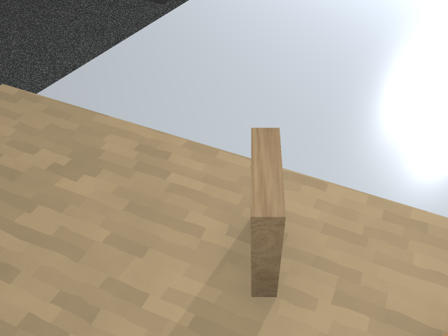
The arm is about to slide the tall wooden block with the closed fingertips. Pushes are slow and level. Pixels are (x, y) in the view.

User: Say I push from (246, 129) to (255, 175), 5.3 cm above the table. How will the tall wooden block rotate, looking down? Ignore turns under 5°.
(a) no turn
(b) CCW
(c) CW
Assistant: a
